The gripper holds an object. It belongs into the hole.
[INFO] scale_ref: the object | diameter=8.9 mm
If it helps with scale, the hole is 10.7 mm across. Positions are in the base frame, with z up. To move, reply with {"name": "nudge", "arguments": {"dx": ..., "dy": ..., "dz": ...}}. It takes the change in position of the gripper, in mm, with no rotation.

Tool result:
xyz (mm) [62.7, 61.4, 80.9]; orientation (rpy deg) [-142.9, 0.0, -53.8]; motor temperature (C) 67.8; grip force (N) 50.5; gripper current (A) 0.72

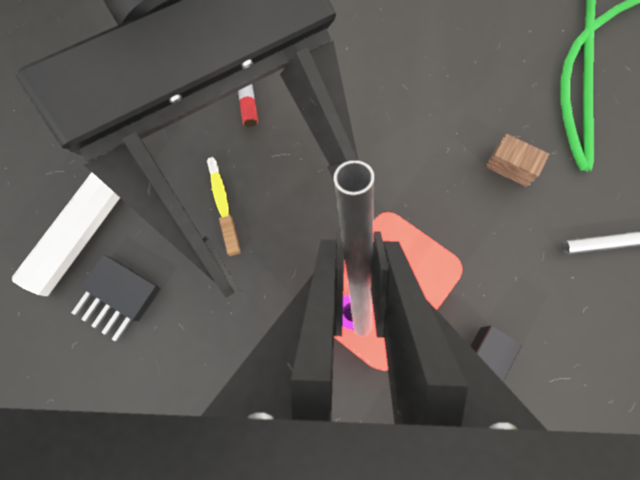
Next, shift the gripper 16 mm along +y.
{"name": "nudge", "arguments": {"dx": 0.0, "dy": 16.0, "dz": 0.0}}
